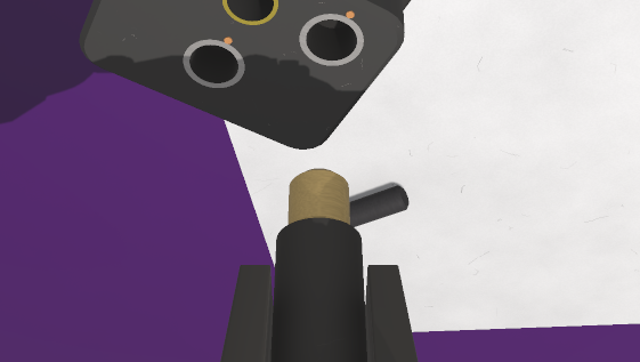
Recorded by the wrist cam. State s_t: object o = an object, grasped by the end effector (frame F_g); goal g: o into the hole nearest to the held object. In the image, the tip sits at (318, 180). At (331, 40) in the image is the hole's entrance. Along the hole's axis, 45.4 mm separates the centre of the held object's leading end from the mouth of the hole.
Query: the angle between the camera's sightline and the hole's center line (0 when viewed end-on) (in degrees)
37°

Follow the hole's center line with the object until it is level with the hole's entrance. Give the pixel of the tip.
(329, 44)

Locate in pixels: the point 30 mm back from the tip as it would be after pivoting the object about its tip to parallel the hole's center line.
(309, 313)

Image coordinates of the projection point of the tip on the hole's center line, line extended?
(321, 177)

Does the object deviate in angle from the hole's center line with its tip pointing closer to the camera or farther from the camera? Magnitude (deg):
closer, 5°

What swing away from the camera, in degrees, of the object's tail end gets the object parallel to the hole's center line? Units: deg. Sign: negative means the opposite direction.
-5

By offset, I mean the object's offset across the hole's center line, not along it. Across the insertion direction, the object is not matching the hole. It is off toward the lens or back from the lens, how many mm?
Back from the lens, 1 mm.

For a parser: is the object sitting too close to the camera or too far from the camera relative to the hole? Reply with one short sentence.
It is too far from the camera.

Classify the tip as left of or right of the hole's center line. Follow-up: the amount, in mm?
left, 1 mm

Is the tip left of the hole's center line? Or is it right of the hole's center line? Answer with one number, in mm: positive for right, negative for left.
-1

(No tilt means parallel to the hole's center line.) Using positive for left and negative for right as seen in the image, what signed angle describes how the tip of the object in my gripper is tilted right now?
3°

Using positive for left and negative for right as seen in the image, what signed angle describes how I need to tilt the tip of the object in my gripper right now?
-3°
